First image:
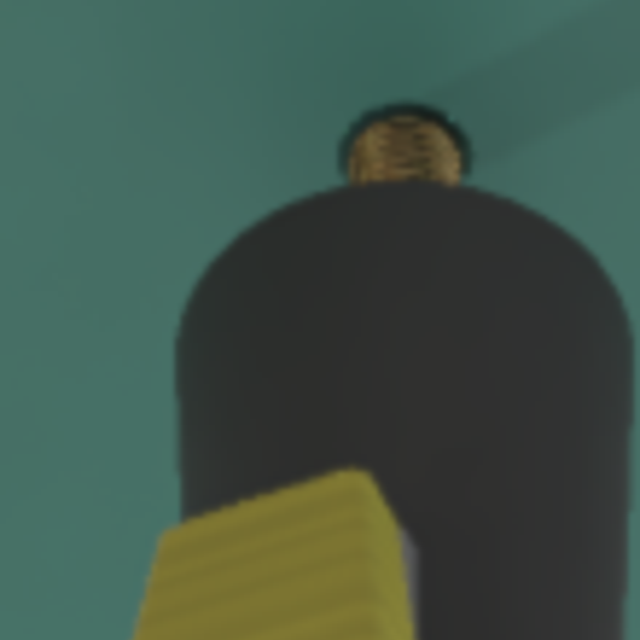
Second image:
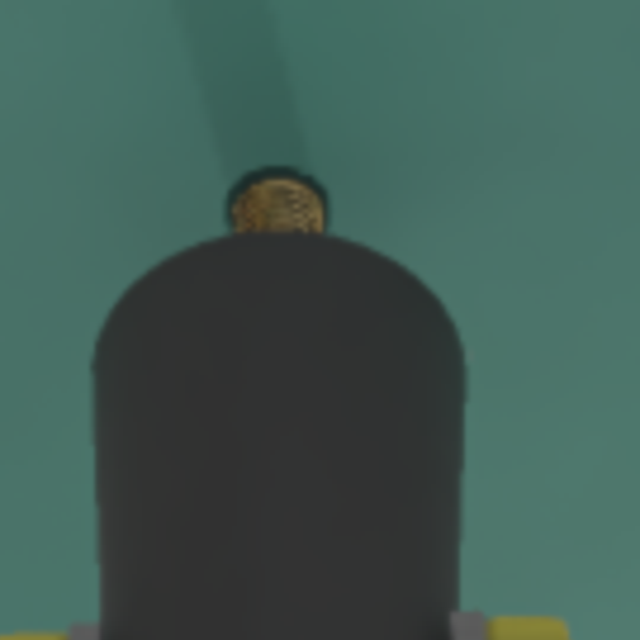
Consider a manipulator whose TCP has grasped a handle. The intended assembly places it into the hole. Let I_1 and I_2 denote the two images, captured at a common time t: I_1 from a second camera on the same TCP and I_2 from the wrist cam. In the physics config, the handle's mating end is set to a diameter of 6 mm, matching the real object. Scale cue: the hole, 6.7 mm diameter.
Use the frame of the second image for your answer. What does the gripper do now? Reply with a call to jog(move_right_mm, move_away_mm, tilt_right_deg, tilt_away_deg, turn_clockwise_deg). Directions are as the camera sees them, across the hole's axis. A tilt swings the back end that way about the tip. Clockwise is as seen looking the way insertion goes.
jog(0.0, 0.0, 0, 0, 0)
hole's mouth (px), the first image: (404, 157)
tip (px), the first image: (404, 159)
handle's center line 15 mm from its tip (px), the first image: (404, 338)
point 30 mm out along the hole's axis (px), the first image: (407, 543)
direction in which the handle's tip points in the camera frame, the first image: [0.00, -0.51, 0.86]
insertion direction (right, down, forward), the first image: [0.00, -0.51, 0.86]
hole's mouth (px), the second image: (277, 211)
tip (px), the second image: (278, 213)
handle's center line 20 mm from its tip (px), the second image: (278, 412)
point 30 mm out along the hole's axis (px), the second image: (278, 525)
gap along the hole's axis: 0.2 mm
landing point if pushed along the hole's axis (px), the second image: (278, 211)
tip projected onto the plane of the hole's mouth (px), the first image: (404, 158)
